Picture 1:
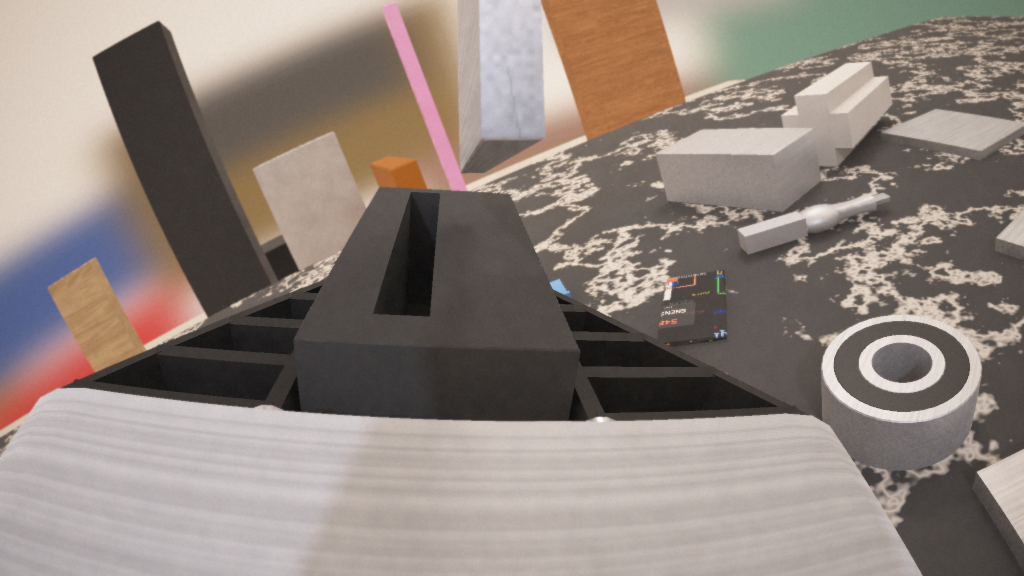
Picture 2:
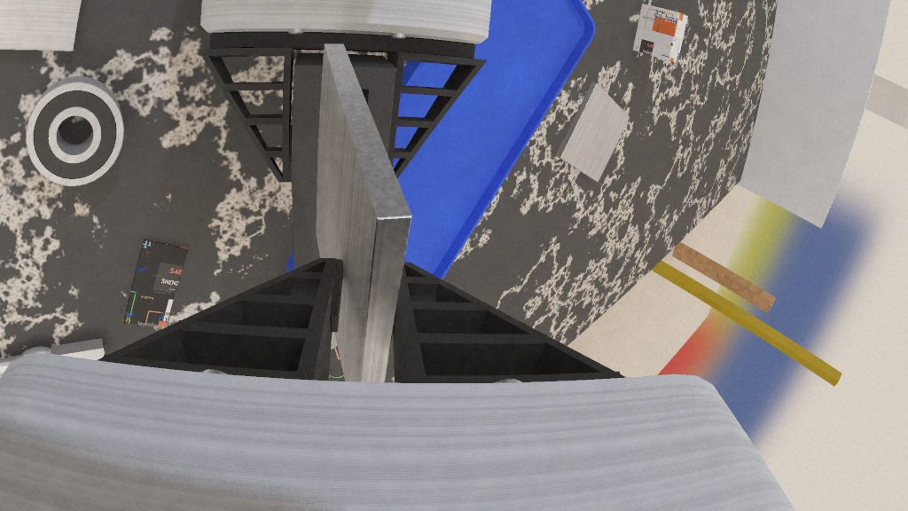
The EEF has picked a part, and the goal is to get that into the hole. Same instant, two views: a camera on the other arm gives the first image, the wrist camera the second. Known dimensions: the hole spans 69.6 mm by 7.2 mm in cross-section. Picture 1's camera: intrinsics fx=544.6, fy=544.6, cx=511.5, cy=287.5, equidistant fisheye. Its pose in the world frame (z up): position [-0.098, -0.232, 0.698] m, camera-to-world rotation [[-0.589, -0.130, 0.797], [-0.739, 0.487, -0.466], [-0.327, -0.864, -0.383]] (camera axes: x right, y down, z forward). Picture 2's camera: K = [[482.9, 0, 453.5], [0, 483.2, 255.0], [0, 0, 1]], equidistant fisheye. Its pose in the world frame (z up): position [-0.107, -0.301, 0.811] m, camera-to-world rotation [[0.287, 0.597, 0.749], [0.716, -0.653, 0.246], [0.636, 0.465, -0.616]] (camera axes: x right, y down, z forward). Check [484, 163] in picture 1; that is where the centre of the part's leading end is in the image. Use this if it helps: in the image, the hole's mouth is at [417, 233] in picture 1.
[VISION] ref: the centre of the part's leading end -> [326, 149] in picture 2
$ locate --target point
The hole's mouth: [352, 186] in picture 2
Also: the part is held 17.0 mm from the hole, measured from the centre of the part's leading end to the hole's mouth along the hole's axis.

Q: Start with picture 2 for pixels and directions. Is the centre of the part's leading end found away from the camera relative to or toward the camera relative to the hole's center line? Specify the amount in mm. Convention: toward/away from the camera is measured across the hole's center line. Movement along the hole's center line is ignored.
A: toward, 21 mm

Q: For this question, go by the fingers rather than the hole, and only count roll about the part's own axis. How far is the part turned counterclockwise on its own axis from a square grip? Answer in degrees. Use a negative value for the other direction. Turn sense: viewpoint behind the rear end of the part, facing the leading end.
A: -2

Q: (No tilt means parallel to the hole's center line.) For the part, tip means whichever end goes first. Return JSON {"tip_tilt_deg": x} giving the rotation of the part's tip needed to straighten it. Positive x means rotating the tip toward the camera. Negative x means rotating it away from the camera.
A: {"tip_tilt_deg": -14}

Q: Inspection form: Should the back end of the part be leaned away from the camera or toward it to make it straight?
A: The back end should be leaned 14° toward the camera.

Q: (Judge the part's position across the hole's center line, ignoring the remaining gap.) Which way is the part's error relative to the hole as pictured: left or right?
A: Left

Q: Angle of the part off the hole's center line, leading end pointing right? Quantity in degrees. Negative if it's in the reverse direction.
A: -3

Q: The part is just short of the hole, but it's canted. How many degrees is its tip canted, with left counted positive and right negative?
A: +3°

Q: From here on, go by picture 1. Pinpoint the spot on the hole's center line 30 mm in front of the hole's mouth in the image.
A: [426, 69]

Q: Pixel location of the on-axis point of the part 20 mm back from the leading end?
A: [481, 30]

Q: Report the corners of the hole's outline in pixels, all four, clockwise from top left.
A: [410, 191], [440, 193], [430, 316], [372, 313]

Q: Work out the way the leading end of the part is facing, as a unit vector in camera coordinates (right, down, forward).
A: [0.02, 0.98, 0.17]

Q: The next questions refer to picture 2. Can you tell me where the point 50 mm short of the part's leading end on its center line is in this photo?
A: [352, 264]

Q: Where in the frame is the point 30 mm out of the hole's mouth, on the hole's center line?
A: [360, 224]

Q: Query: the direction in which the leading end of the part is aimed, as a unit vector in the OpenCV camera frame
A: [-0.32, -0.68, 0.66]

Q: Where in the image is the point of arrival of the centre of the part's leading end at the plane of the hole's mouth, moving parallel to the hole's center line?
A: [325, 133]

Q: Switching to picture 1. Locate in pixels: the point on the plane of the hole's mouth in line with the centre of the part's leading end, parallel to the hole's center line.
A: [475, 273]

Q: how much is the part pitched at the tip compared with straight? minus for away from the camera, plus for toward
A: +13°

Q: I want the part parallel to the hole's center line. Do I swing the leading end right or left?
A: left

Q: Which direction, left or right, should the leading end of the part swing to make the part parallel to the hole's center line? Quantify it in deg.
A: left, 5°
